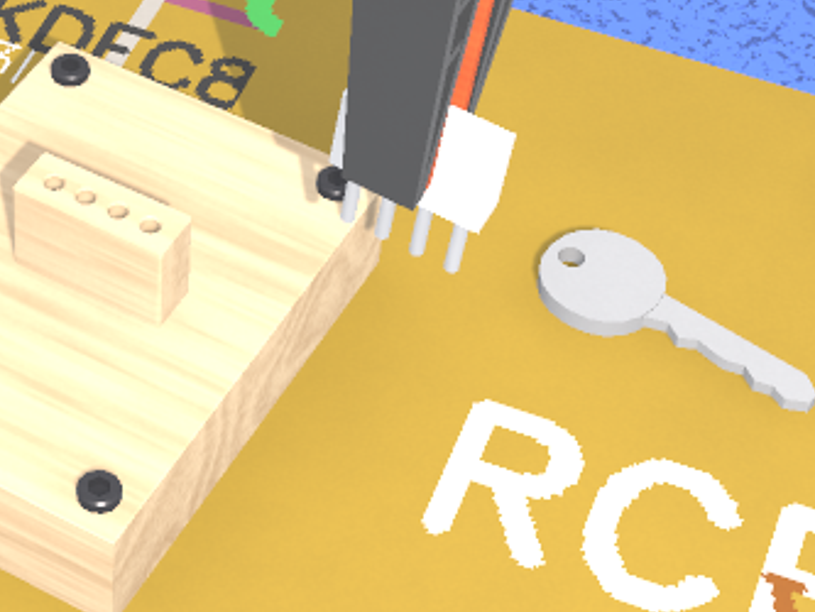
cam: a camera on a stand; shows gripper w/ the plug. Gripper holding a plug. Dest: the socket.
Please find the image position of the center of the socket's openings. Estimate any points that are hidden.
(101, 203)
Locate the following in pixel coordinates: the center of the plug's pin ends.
(399, 242)
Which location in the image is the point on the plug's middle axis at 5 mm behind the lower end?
(404, 217)
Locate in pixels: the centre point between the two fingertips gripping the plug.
(405, 153)
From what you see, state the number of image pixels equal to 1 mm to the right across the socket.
7.4
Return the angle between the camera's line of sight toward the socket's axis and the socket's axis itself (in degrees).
44°
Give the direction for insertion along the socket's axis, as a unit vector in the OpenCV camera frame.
[-0.01, 0.76, 0.64]
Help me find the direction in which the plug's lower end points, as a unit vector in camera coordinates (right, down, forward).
[-0.07, 0.72, 0.69]
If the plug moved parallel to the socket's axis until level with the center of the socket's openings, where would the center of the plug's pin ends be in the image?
(396, 259)
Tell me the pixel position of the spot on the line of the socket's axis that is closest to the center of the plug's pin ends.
(102, 185)
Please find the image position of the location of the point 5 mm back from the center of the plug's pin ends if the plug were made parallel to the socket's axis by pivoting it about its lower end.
(402, 215)
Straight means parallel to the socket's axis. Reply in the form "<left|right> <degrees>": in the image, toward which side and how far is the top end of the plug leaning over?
right 4
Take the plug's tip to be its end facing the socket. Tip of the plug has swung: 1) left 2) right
1
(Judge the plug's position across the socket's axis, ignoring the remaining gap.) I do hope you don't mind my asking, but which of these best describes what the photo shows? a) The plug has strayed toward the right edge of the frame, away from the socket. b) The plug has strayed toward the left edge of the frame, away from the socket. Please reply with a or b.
a
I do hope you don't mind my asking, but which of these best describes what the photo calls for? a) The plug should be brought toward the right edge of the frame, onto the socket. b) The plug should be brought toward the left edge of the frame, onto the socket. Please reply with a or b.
b
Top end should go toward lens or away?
away
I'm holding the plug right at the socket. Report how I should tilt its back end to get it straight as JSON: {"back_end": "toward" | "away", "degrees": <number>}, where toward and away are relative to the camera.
{"back_end": "away", "degrees": 3}
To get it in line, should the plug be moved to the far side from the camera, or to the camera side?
To the far side from the camera, 7 mm.
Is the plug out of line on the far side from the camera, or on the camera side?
On the camera side, 7 mm.
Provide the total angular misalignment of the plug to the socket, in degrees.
5°
